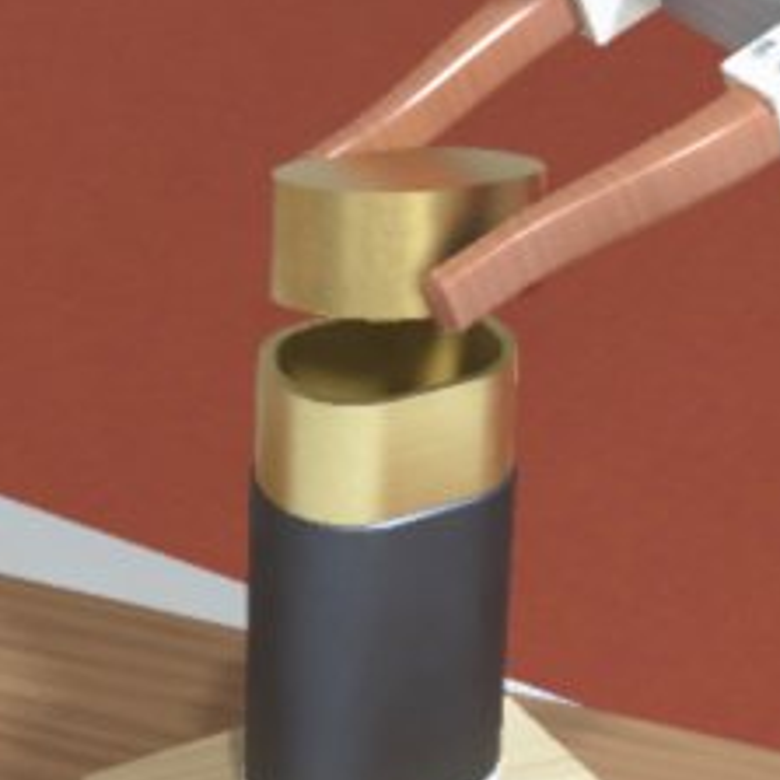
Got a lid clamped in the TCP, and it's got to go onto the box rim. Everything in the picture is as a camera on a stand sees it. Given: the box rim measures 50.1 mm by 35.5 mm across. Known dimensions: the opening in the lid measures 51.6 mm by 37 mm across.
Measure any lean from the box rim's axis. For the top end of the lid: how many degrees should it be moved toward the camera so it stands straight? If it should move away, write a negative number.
+15°

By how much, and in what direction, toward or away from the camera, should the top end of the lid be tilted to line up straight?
15° toward the camera

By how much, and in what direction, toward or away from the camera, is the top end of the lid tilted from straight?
15° away from the camera

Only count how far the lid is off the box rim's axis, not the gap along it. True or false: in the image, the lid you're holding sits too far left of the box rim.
False

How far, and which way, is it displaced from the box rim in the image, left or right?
3.1 mm right

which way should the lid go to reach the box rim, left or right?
left
